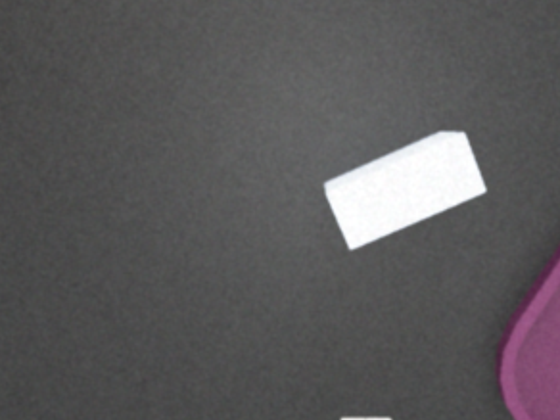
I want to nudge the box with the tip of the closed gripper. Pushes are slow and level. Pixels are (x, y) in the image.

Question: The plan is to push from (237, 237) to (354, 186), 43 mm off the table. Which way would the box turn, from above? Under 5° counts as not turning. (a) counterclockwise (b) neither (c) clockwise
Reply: c
